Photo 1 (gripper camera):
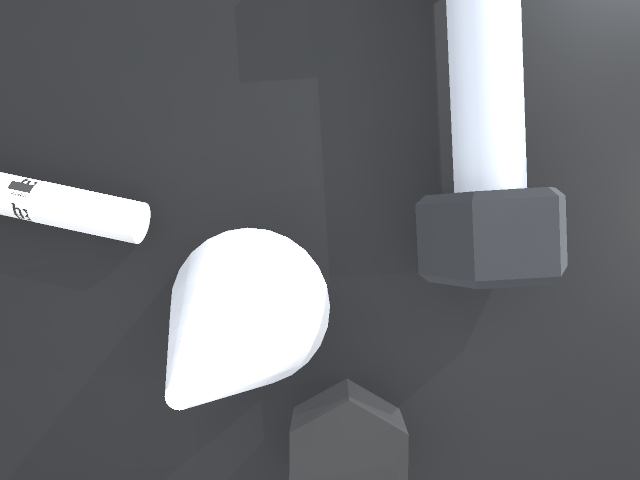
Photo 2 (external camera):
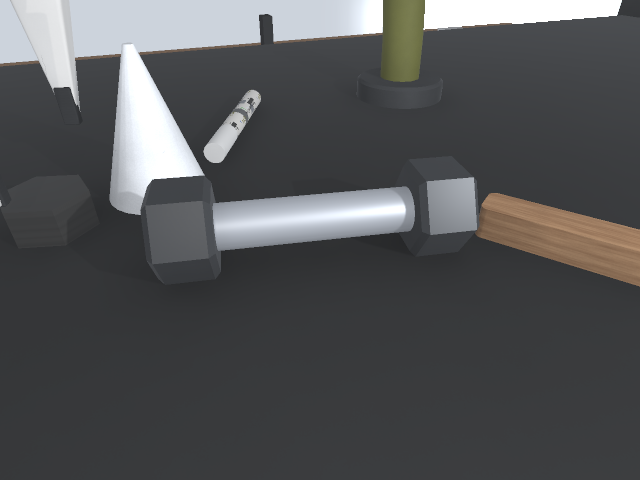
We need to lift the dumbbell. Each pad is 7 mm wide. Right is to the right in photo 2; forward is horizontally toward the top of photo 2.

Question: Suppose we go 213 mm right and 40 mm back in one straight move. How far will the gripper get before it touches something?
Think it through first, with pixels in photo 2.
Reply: Path of the gripper's tip: (42, 156) to (424, 189)
Height above the table: 37 mm to 37 mm
After 43 mm, a finger hits the cone at (137, 128).
Answer: About 43 mm
